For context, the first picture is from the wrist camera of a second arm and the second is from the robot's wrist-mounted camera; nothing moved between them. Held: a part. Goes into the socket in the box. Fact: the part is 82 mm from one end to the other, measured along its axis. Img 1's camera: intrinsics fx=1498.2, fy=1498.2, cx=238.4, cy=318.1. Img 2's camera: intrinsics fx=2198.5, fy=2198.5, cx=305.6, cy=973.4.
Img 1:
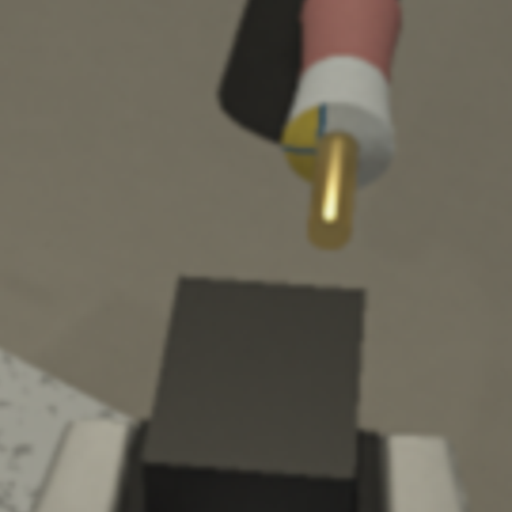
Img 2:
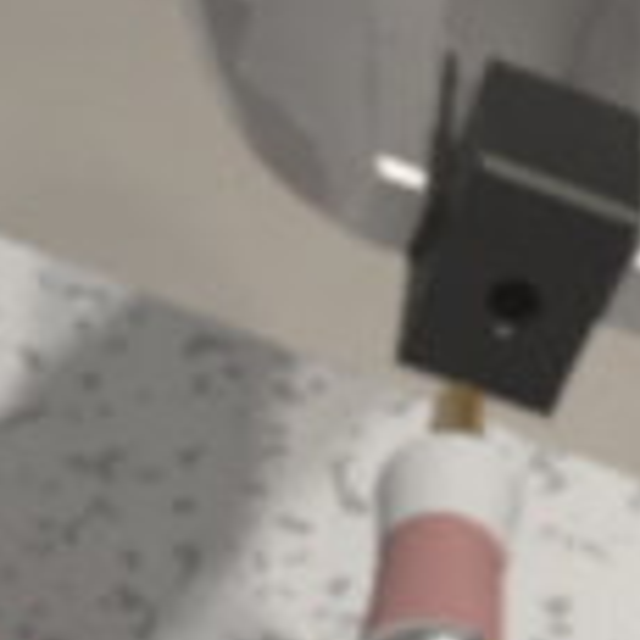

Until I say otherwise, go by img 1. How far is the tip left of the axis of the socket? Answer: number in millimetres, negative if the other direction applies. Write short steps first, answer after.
Tip at (328, 235), socket at (269, 374)
Gap along the axis ≈ 16.2 mm
Pushed straight in, it lands at (315, 378)
Its miss has a component of 46.3 px right
Scale that way ≈ 13.63 px/mm
Offset = 46.3 / 13.63 = 3.4 mm
Answer: -3.4
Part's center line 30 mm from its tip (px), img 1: (351, 29)
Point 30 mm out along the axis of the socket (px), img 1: (299, 129)
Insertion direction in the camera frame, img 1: [-0.10, 0.69, -0.72]
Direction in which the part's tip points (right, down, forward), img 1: [-0.11, 0.69, -0.71]
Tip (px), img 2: (458, 406)
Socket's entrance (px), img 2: (512, 306)
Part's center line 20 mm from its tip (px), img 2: (439, 572)
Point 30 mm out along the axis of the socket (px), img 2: (497, 534)
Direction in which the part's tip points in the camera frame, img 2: [0.11, -0.70, 0.71]
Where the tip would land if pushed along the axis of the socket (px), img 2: (469, 292)
